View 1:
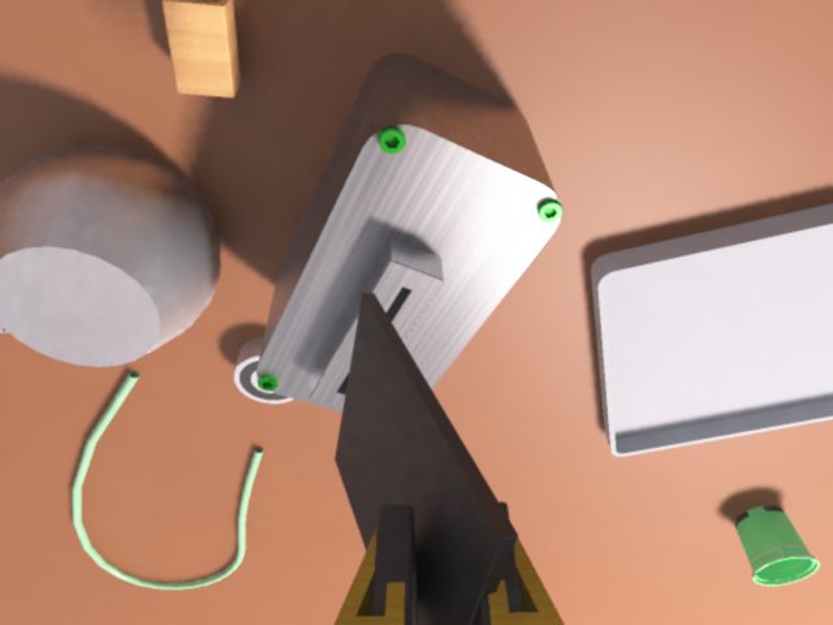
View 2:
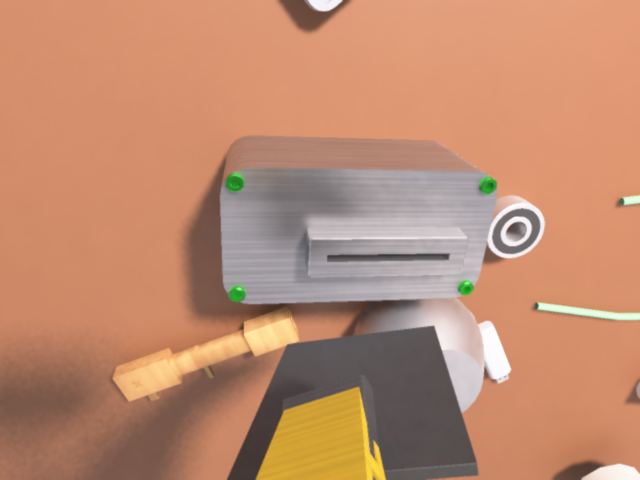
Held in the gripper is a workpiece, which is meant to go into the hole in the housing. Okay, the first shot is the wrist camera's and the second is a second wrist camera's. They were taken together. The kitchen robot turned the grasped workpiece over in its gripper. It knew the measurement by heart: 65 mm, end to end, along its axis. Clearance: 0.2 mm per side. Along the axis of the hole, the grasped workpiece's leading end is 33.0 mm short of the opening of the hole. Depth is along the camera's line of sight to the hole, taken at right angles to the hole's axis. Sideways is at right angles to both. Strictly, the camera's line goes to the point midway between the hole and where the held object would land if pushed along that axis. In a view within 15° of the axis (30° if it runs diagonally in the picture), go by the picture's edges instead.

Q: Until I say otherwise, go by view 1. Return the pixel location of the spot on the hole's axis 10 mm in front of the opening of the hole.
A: (370, 370)

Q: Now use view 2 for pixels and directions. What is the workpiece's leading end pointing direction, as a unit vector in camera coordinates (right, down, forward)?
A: [0.11, -0.19, 0.98]

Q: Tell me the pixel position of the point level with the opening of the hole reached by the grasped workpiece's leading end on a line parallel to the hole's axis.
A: (341, 285)

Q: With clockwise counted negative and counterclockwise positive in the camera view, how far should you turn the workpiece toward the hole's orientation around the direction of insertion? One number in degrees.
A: -13.6°

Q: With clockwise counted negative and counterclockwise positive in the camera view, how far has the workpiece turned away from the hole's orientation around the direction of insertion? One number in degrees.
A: +13.6°

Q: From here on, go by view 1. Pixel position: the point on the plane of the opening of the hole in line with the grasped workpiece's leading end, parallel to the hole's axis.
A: (357, 290)

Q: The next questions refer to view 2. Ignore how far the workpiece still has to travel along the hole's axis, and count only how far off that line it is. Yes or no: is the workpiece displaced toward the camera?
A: No

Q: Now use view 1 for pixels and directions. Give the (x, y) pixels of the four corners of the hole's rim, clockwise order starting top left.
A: (402, 286), (412, 290), (344, 394), (336, 392)

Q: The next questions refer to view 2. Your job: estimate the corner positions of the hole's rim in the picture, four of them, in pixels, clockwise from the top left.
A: (327, 254), (450, 253), (448, 260), (326, 262)

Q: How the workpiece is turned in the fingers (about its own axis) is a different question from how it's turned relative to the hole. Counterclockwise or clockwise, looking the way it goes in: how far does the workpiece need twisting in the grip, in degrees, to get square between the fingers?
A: counterclockwise, 14.3 degrees

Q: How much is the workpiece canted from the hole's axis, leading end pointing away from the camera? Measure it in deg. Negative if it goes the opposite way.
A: 18.7

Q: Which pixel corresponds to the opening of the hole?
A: (389, 257)

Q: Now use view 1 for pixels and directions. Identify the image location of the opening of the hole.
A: (371, 345)

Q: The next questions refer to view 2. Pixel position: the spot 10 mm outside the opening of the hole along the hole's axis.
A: (396, 270)

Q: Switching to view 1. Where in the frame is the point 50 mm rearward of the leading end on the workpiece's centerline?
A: (432, 563)

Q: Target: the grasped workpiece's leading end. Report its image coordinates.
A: (352, 381)

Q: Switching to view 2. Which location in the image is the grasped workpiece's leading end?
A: (359, 338)

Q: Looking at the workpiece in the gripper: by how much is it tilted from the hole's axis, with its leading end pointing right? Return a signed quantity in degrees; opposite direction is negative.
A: 7.7

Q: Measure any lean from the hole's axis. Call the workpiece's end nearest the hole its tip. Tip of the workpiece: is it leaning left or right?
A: Right.
